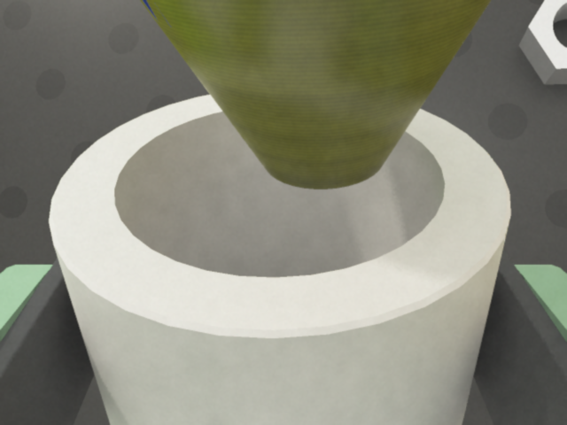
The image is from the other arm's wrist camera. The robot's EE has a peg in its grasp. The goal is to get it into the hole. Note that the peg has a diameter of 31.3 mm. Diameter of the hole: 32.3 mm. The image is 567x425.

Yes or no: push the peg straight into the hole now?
No. Swing the peg's rear end 2.1 deg to the right, pivoting on its leading end. Move the peg 5 mm to the left and 1 mm toward the viewer. Then slide it straight in.
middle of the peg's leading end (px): (323, 158)
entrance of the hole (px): (278, 171)
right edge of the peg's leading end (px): (383, 155)
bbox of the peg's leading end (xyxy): [264, 131, 384, 189]
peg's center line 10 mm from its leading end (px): (320, 61)

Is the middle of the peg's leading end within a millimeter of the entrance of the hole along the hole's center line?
yes
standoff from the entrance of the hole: 1 mm
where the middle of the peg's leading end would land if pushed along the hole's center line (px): (323, 164)
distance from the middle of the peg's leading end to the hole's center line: 5 mm
